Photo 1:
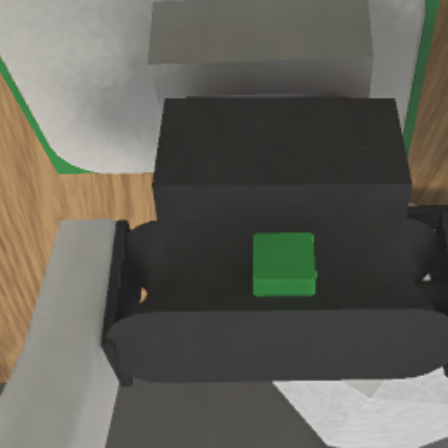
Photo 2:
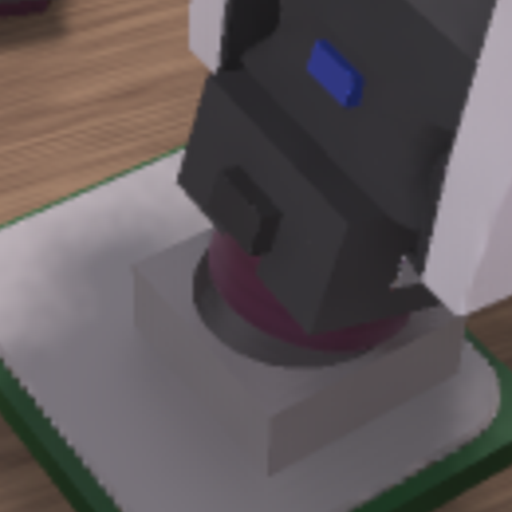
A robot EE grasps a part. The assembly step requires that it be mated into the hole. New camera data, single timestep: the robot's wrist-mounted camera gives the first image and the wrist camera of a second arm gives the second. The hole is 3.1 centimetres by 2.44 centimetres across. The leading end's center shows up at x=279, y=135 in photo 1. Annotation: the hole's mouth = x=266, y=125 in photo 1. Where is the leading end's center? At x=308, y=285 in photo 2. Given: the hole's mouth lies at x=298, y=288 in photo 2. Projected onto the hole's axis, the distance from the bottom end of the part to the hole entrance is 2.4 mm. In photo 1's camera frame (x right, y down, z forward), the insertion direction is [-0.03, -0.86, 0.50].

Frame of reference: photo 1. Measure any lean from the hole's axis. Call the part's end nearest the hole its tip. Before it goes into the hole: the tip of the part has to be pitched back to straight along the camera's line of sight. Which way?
Toward the lens

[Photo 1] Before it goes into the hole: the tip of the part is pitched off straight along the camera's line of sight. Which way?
Away from the lens

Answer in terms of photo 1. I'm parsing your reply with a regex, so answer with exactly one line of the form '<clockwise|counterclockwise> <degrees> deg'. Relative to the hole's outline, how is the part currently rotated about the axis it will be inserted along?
clockwise 2.9 deg

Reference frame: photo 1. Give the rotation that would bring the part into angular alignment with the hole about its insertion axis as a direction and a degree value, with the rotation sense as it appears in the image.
anticlockwise 2.9 deg
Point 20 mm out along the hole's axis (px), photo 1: x=267, y=228
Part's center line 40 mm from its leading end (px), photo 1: x=283, y=331
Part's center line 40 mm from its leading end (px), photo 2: x=388, y=53
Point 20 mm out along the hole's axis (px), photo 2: x=305, y=187
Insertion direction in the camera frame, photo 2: [-0.05, 0.77, 0.64]
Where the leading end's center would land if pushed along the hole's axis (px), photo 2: x=307, y=297
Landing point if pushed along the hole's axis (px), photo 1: x=278, y=124

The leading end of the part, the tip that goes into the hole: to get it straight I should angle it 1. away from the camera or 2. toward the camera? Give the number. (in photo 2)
1

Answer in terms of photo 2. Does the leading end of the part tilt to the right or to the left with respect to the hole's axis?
Left

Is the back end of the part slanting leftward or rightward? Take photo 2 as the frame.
It slants rightward.
